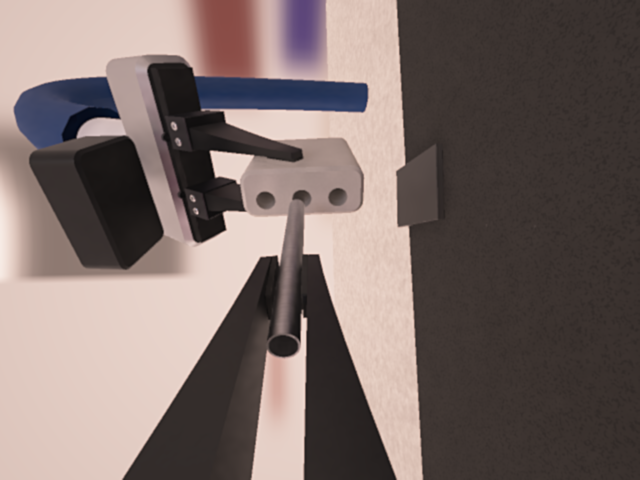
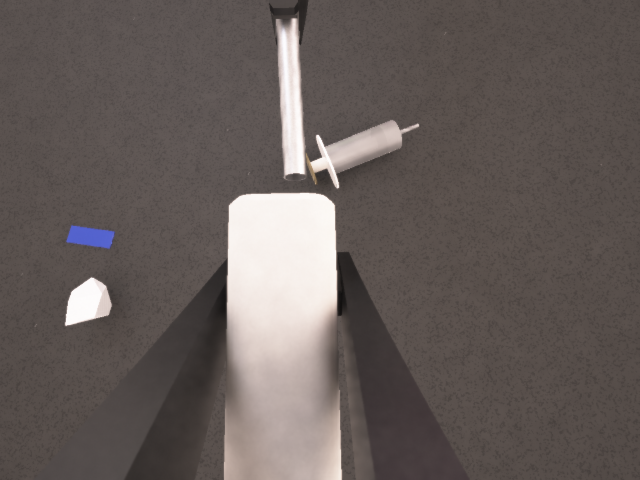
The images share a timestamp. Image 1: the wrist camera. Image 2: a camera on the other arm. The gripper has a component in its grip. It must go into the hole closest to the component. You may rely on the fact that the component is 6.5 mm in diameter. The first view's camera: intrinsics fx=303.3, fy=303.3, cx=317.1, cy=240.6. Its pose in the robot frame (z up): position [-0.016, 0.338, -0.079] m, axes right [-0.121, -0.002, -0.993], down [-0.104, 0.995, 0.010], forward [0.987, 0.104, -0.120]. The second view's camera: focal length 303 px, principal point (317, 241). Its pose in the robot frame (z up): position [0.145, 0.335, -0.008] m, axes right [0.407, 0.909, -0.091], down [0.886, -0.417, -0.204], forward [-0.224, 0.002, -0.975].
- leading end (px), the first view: (296, 207)
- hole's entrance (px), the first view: (301, 198)
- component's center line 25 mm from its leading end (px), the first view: (294, 233)
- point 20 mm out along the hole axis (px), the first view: (300, 218)
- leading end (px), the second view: (295, 177)
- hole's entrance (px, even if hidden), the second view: (299, 217)
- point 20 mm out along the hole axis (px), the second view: (299, 149)
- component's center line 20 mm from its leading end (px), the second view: (291, 109)
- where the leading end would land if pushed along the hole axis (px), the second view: (295, 216)
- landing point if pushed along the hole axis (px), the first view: (297, 197)
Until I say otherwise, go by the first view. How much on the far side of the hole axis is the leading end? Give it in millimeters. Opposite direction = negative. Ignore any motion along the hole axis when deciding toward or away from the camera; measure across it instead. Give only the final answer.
-0.7
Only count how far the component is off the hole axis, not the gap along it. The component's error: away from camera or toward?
Toward the camera.
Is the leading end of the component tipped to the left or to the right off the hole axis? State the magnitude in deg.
0°
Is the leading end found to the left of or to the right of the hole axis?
left
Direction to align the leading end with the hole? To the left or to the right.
right
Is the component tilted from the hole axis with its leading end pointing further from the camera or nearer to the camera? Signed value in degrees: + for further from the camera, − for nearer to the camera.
3
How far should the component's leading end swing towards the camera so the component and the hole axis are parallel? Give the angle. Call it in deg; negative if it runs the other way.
3
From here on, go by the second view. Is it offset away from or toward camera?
Toward
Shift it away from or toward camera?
Away
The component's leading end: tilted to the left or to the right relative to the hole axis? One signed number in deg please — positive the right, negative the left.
3
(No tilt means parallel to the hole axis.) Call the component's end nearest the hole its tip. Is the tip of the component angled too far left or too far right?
Too far right
